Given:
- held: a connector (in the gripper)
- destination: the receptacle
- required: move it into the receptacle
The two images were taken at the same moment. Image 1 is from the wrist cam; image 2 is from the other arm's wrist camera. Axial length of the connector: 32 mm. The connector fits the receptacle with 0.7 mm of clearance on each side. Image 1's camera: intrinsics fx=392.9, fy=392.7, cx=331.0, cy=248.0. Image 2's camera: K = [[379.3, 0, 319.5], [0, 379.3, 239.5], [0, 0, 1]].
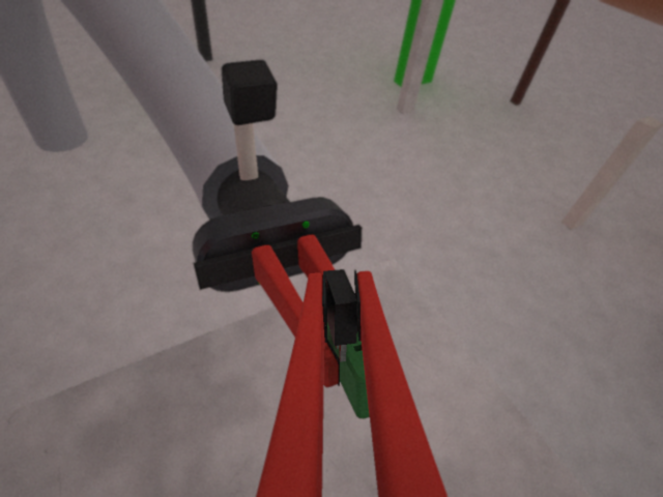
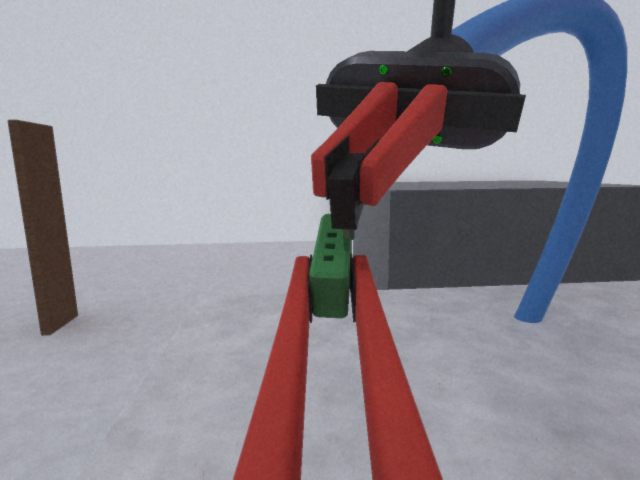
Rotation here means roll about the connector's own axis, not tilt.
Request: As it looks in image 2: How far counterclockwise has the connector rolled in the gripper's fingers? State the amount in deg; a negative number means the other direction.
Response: 10
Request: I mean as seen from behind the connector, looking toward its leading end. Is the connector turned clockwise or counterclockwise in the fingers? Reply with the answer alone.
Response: Counterclockwise
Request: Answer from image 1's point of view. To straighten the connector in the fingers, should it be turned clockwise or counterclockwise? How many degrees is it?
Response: 10° clockwise
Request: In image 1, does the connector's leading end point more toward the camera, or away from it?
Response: Away
